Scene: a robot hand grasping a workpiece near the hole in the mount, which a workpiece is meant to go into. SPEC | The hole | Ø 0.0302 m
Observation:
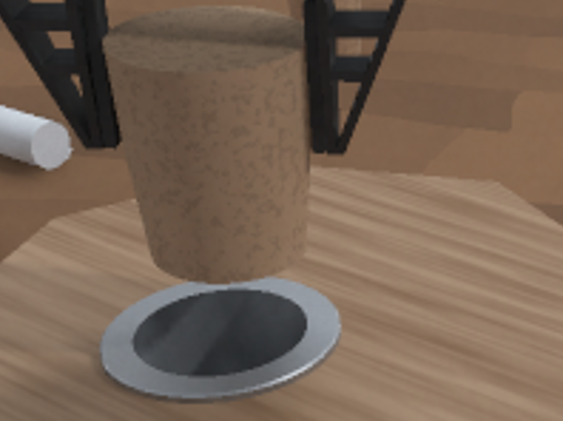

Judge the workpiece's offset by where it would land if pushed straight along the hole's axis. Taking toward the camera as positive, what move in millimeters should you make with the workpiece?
3.7 mm
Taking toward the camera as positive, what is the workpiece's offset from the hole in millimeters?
-3.7 mm
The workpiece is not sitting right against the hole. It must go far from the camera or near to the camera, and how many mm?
Near to the camera, by 3.7 mm.
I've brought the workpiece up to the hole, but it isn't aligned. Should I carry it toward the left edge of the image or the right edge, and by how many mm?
The left edge, 3.7 mm
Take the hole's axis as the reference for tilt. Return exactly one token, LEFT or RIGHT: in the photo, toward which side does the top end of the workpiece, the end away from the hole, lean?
RIGHT
